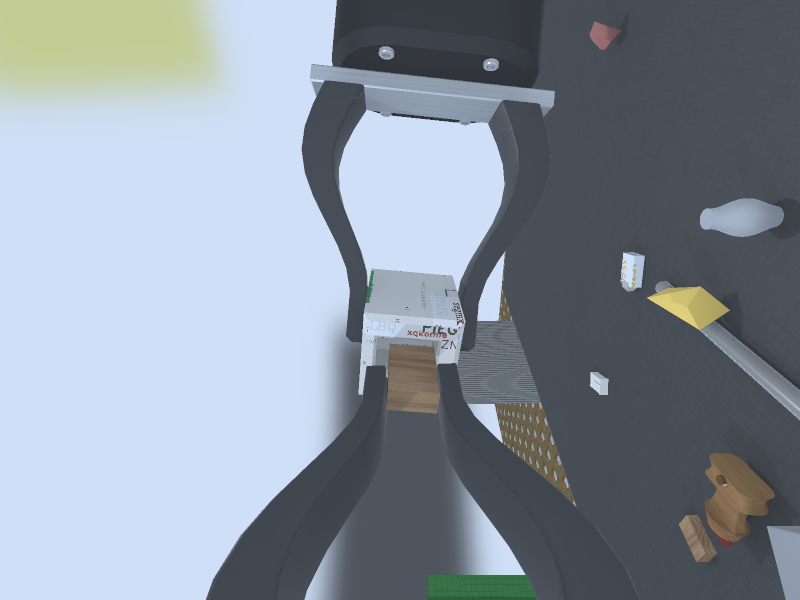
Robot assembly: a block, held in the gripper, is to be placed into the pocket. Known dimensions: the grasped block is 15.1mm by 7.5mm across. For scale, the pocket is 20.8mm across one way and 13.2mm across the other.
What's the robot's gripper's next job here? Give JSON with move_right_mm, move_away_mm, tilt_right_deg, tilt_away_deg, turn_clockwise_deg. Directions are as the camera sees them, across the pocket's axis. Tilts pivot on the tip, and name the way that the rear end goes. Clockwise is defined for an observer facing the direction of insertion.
{"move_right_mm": -1.8, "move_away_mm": 2.0, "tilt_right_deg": 0, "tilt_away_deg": 0, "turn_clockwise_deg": 0}
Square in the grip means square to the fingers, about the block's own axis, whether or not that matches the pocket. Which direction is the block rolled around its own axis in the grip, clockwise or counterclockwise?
Clockwise
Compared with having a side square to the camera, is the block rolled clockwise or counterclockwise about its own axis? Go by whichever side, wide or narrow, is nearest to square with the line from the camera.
Clockwise
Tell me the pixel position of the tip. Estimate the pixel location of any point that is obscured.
(410, 354)
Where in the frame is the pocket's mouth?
(405, 357)
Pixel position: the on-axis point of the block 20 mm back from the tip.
(412, 391)
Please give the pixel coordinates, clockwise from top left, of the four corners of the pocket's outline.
(377, 338), (438, 343), (433, 374), (374, 370)
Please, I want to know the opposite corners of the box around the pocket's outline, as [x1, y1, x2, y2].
[374, 338, 438, 374]
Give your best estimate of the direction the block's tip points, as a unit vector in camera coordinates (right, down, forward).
[0.00, -0.43, 0.90]
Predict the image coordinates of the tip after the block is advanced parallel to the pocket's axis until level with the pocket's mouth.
(410, 352)
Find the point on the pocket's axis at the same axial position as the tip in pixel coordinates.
(405, 359)
